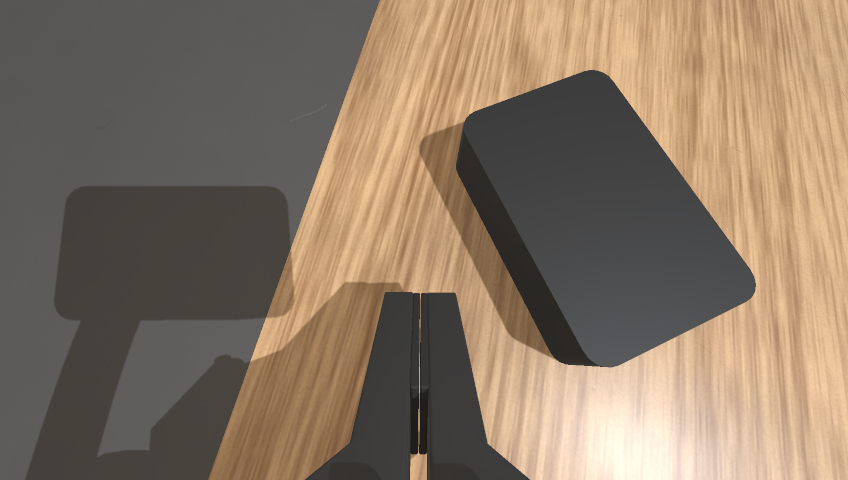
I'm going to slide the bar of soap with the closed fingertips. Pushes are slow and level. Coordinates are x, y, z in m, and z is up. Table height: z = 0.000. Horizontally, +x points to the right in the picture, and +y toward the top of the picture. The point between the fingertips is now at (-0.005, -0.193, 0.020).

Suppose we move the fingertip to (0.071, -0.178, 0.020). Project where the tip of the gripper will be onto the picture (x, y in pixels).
(691, 270)

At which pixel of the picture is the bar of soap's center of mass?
(581, 213)

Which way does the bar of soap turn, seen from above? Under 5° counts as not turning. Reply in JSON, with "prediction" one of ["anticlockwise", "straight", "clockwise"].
{"prediction": "anticlockwise"}

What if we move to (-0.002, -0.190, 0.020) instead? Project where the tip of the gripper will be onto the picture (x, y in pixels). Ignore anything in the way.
(432, 310)

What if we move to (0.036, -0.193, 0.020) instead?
(574, 324)

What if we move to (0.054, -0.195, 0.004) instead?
(610, 334)

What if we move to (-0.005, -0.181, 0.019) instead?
(420, 280)

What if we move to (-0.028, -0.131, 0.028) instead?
(342, 109)

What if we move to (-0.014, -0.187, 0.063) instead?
(362, 260)
